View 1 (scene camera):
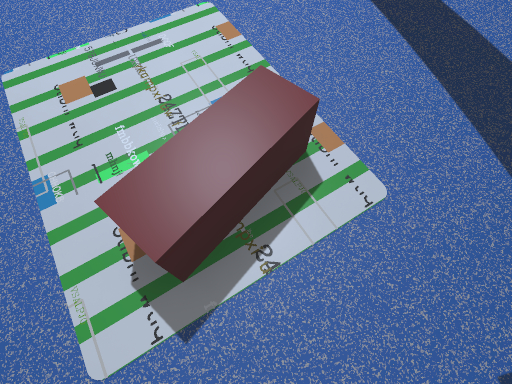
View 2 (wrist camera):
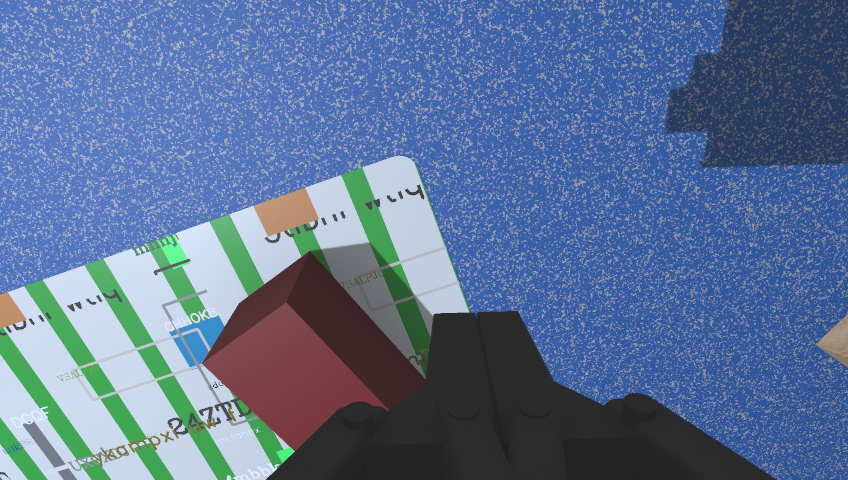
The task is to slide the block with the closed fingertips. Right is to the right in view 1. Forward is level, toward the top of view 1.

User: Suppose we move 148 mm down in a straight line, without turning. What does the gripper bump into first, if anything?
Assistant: Nothing
